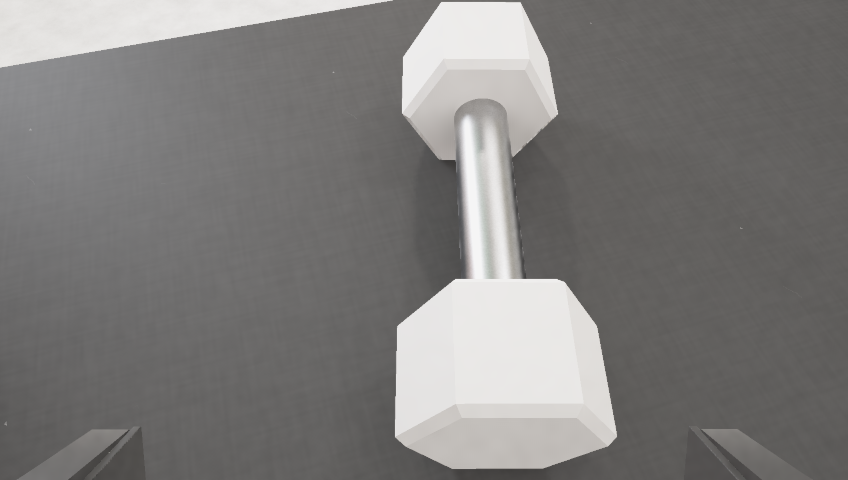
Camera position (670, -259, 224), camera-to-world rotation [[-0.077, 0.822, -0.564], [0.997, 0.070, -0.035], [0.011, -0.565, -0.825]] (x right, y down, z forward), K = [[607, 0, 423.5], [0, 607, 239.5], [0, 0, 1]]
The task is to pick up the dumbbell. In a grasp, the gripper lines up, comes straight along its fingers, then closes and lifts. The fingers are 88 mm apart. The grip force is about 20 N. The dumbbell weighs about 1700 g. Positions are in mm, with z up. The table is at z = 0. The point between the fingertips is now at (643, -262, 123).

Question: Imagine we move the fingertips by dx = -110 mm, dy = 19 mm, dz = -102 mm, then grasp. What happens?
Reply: It slips out of the fingers as they lift.

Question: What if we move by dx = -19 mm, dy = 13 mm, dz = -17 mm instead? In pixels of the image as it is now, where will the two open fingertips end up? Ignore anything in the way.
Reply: (271, 387) and (704, 386)

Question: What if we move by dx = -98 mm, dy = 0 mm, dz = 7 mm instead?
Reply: (270, 36) and (630, 38)

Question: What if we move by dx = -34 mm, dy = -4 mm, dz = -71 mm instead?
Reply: (260, 399) and (562, 399)
